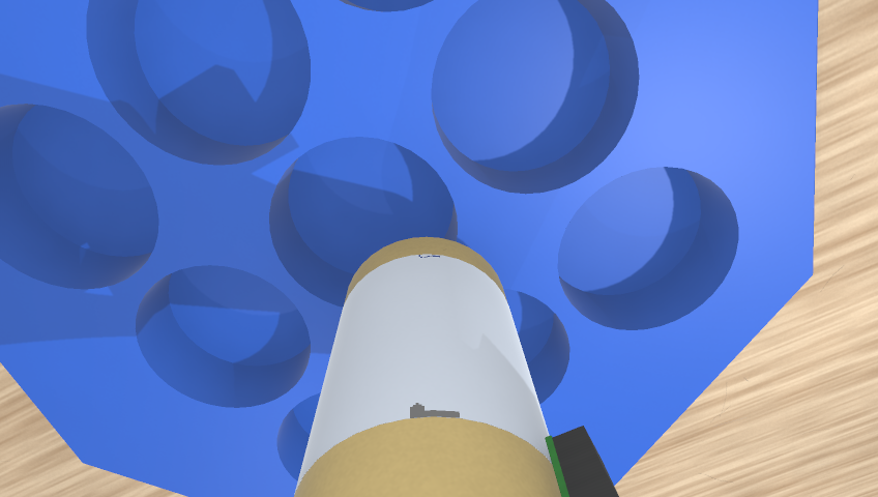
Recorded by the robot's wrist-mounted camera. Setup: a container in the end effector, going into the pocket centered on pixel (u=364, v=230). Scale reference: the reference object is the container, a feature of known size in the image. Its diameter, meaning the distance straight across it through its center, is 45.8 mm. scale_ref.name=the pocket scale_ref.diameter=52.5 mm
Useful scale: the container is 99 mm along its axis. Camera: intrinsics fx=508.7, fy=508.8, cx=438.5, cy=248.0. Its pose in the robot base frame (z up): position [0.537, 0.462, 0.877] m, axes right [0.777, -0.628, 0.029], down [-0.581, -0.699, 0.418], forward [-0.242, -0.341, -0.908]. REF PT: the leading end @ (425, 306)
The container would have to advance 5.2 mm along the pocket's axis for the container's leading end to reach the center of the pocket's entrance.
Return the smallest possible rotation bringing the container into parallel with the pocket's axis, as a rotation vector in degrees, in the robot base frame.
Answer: [0, 0, 0]

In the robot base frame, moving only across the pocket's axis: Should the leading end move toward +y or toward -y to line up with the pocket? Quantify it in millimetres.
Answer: 27.8 mm +y

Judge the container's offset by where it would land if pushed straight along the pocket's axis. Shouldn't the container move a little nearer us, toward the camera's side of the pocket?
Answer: Yes

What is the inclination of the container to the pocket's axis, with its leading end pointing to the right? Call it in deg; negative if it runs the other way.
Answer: 0

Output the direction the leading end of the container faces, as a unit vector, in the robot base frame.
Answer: [-0.01, 0.00, -1.00]

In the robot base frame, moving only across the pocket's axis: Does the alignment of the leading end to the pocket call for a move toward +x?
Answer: yes

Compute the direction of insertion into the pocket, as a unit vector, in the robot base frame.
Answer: [0.00, 0.00, -1.00]
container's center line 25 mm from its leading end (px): (427, 359)
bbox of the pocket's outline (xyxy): [269, 136, 457, 310]
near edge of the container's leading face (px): (434, 241)
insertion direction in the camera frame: [-0.03, -0.42, 0.91]
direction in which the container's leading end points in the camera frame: [-0.04, -0.41, 0.91]
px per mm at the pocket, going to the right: 3.6
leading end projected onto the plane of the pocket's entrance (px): (425, 297)
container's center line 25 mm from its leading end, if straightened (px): (426, 360)
